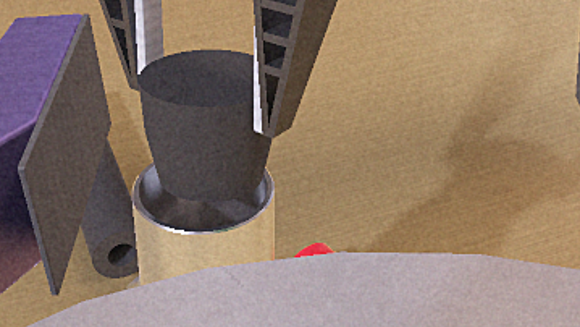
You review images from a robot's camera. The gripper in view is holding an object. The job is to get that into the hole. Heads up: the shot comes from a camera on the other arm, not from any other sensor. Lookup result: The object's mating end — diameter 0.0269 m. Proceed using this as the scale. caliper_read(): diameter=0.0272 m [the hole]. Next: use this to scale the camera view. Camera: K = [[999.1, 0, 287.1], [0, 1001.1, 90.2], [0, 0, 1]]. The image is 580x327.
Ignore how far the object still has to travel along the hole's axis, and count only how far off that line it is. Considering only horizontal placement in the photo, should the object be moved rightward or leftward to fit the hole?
It should be moved leftward.

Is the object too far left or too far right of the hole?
right

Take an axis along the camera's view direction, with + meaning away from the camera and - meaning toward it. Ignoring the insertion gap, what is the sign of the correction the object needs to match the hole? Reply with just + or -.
-

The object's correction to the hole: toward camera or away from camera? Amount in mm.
Toward camera, 1.9 mm.

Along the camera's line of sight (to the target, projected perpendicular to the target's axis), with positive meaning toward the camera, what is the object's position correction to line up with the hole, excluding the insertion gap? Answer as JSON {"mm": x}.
{"mm": 1.9}

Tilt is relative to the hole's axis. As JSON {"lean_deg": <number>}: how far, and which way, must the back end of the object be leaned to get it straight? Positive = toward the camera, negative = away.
{"lean_deg": 7}

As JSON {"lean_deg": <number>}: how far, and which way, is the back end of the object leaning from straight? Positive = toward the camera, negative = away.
{"lean_deg": -7}

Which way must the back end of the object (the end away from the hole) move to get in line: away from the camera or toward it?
Toward it
